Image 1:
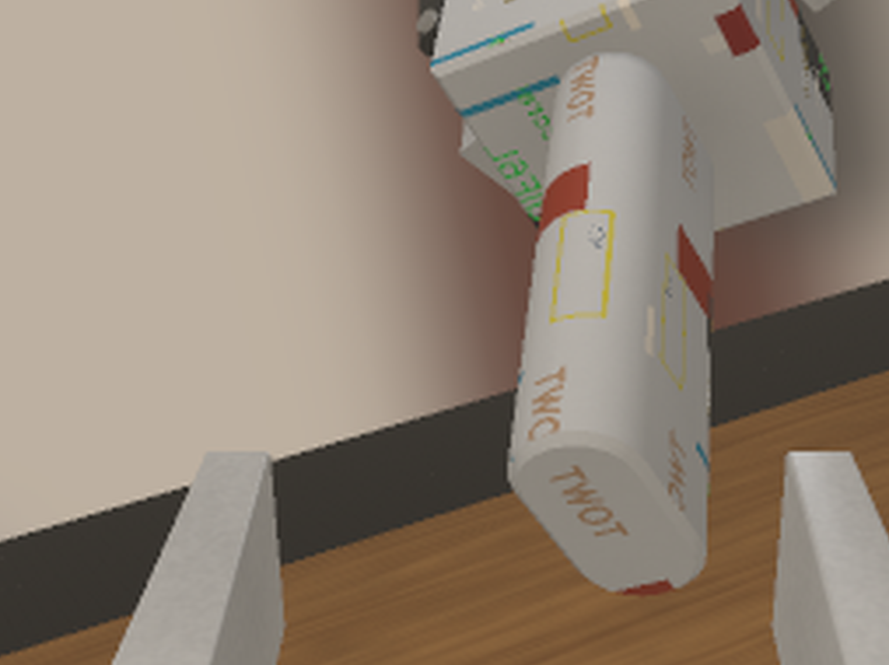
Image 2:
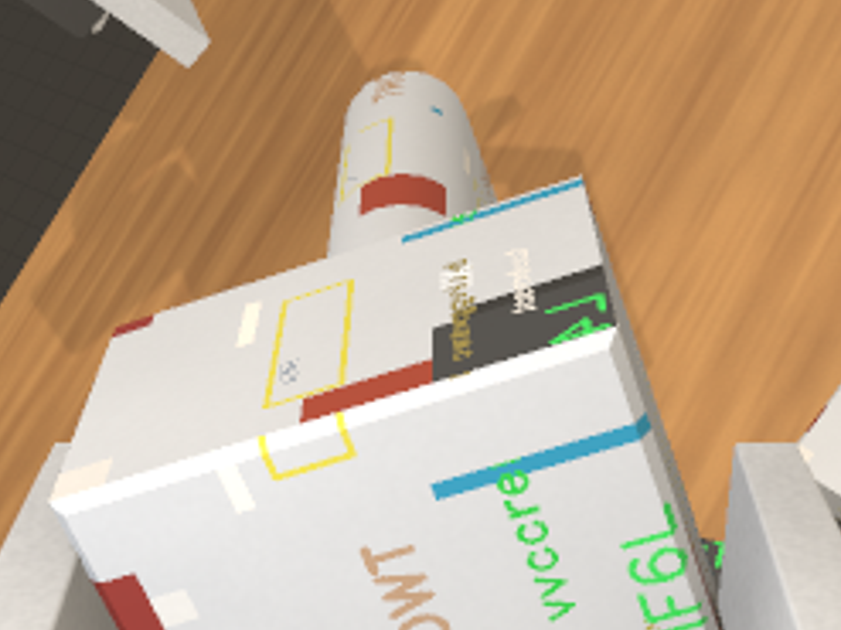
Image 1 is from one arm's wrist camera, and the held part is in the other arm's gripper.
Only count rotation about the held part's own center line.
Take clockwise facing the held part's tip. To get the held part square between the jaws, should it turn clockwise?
No
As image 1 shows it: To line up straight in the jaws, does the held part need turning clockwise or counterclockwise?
Counterclockwise
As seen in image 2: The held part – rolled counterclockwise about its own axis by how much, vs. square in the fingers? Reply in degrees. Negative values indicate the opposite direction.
19
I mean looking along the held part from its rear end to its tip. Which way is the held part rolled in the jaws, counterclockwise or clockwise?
Counterclockwise
